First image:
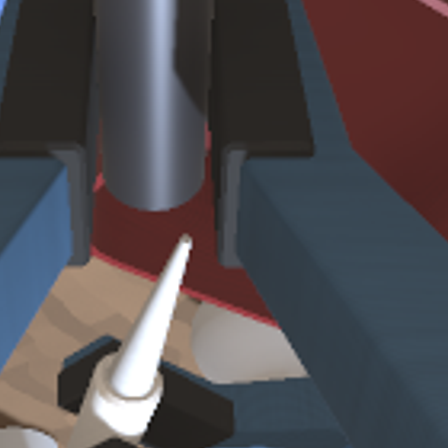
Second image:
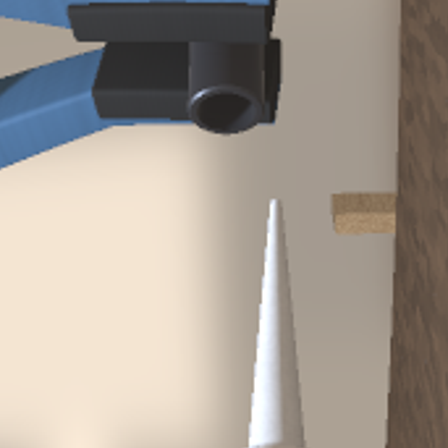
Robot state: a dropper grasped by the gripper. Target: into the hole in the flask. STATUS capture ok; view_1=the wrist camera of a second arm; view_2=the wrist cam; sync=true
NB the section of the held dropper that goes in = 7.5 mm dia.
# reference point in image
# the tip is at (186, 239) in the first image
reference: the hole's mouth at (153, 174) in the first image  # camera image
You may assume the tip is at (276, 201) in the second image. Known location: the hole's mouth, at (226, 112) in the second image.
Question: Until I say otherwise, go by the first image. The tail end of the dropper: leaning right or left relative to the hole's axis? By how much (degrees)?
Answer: Left, 13 degrees

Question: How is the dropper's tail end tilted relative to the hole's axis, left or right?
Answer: Left

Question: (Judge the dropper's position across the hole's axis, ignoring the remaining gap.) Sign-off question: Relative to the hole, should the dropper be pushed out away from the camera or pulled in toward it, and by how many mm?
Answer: In toward the camera, 7 mm

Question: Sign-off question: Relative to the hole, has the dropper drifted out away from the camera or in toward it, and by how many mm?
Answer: Out away from the camera, 7 mm

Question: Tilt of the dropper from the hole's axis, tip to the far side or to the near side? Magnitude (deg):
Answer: Far side, 2 degrees

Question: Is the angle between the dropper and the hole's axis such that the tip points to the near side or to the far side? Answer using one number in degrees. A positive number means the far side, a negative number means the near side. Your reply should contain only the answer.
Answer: 2

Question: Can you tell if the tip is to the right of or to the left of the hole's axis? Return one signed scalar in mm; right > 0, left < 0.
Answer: 4

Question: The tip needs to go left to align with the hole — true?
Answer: Yes
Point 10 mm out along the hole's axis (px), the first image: (153, 228)
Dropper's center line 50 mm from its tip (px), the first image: (110, 424)
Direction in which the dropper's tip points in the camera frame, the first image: [0.23, -0.75, -0.62]
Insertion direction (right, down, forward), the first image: [0.00, -0.75, -0.66]
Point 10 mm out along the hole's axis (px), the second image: (226, 161)
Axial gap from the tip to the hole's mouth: 21 mm
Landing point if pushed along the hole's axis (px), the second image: (272, 91)
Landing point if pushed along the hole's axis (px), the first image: (190, 129)
